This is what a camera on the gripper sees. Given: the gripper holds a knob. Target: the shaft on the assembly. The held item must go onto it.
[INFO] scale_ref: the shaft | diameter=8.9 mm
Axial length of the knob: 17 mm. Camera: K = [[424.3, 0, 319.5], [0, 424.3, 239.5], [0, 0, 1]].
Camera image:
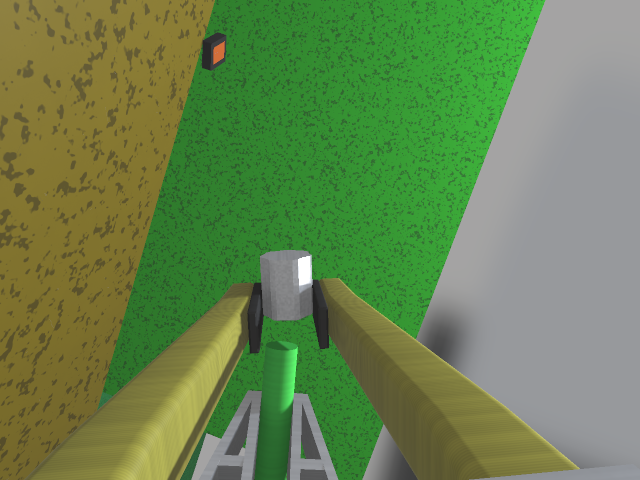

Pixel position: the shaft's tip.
(281, 345)

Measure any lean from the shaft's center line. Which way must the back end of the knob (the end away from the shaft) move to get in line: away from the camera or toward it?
Away from the camera

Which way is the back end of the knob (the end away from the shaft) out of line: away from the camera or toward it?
Toward it

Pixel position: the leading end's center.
(288, 312)

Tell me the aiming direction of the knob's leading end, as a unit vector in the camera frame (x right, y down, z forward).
[0.03, 0.98, 0.17]

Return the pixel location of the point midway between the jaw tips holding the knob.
(287, 297)

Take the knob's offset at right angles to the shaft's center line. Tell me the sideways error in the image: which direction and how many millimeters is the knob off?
Right, 1.1 mm

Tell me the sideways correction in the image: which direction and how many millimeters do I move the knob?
Left, 1.1 mm

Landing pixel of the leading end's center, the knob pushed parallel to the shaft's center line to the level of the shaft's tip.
(286, 338)

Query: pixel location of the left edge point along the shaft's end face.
(265, 344)

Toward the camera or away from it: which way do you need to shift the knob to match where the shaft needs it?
Toward

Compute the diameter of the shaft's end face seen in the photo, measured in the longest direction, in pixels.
32 px

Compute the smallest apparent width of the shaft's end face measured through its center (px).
9 px

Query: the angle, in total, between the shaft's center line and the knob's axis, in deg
10.7 degrees

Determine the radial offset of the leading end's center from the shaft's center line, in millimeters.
7.7 mm
